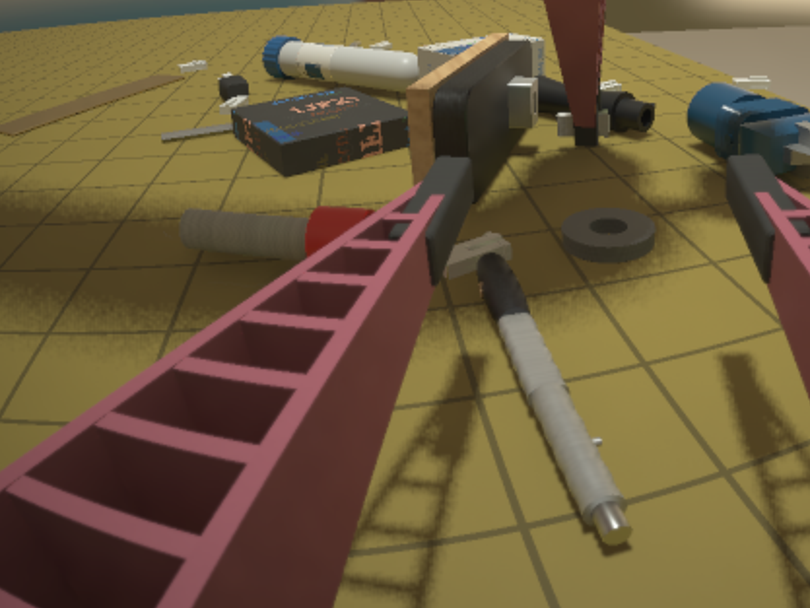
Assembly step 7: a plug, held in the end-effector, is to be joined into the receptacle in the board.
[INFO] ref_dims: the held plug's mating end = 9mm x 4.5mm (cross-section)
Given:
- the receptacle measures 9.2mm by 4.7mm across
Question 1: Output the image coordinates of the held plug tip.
x=557, y=124

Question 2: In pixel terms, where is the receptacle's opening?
x=534, y=103

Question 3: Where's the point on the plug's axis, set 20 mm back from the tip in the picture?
x=605, y=123

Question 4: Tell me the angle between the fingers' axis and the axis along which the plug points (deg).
88 degrees

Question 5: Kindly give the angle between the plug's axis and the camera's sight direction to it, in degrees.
82 degrees

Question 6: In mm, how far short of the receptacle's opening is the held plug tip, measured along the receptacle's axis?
8.5 mm

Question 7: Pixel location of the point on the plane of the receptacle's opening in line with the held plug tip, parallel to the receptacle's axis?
x=537, y=124
